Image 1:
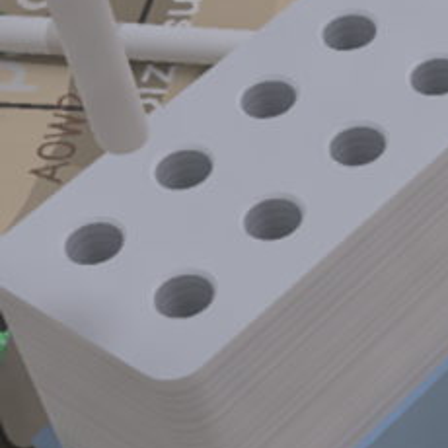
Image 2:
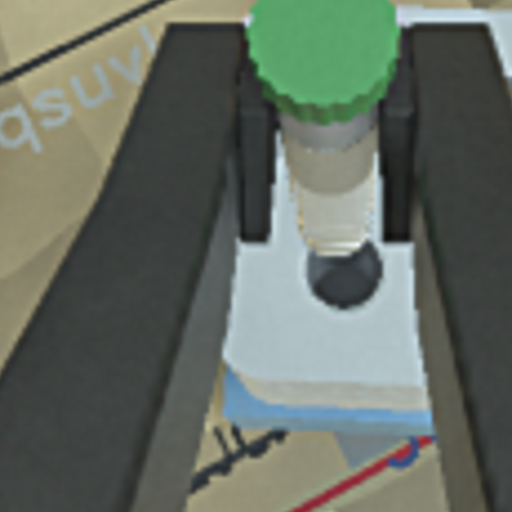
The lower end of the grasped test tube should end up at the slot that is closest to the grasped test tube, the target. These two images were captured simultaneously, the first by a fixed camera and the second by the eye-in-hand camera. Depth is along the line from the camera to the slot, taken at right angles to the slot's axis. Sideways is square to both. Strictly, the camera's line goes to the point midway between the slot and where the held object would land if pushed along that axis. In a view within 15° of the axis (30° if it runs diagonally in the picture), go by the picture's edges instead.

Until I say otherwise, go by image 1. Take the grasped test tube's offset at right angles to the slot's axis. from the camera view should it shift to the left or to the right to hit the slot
to the right
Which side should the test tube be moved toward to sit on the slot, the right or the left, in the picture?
right
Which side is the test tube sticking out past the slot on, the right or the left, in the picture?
left
